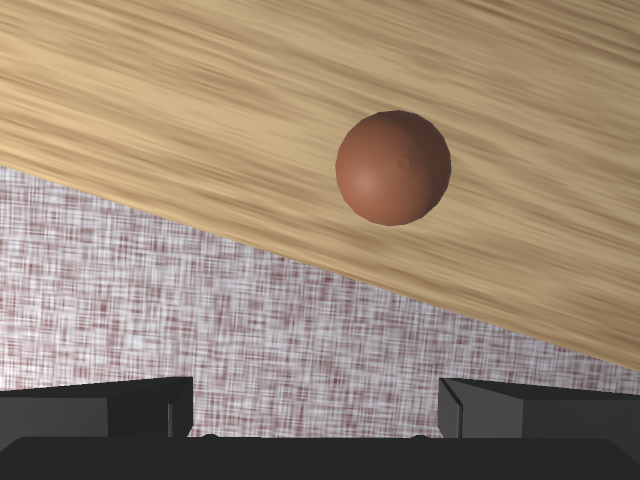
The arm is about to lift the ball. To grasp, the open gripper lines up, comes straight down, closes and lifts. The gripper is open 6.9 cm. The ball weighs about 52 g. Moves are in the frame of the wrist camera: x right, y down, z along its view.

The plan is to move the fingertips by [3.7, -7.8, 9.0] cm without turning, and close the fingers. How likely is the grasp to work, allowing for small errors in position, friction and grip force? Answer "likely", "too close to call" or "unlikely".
likely

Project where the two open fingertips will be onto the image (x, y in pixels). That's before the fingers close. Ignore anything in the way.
[322, 172] and [463, 173]
